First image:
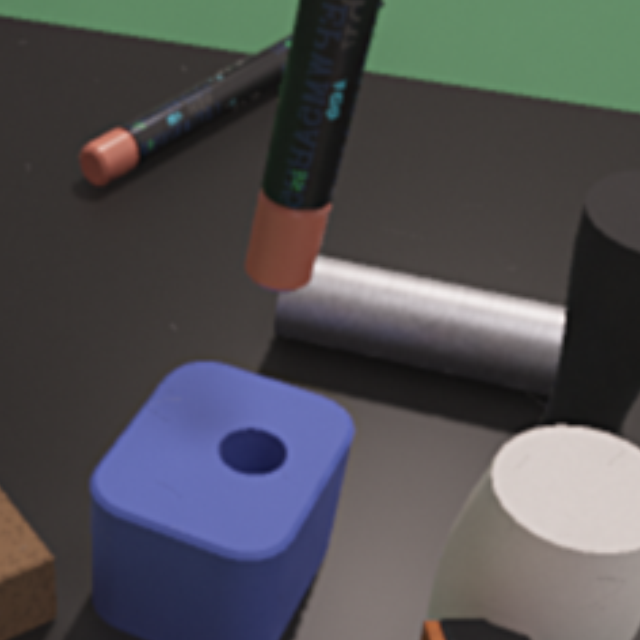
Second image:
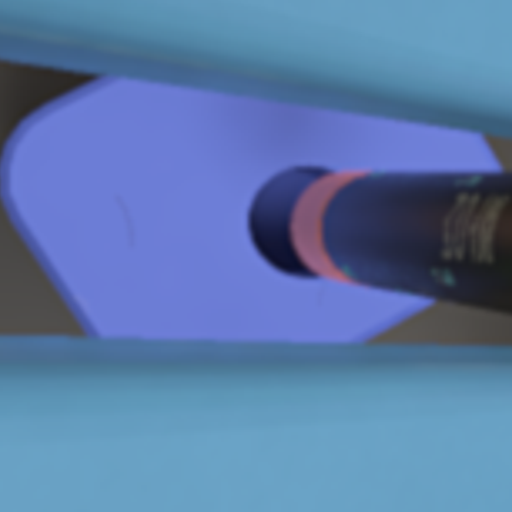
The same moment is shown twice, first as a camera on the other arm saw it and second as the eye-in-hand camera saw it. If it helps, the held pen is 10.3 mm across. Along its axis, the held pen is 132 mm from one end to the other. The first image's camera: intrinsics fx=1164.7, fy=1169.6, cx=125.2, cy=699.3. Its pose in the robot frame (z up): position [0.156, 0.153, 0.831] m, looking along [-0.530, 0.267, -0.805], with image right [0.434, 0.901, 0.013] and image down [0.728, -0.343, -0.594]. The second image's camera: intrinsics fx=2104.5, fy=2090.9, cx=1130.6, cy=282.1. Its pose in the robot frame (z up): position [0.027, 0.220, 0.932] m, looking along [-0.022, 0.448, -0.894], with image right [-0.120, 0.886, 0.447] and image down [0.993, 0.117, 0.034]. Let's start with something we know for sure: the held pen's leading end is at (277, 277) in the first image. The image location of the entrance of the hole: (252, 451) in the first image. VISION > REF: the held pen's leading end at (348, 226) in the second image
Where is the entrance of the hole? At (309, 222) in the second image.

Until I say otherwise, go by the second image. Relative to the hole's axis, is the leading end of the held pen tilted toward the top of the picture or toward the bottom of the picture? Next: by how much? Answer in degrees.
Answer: up, 1 degree
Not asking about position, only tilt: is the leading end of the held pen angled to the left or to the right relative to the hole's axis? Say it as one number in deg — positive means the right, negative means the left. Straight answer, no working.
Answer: -6
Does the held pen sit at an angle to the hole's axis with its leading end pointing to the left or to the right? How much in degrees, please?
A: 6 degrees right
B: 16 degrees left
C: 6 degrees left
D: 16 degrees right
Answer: C
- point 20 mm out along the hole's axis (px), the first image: (265, 355)
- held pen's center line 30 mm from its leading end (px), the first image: (324, 68)
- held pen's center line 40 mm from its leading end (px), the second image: (466, 238)
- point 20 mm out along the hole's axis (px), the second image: (329, 223)
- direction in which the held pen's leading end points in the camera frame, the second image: [-0.54, -0.04, 0.84]
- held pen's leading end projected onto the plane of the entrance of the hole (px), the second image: (311, 223)
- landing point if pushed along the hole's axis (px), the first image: (254, 451)
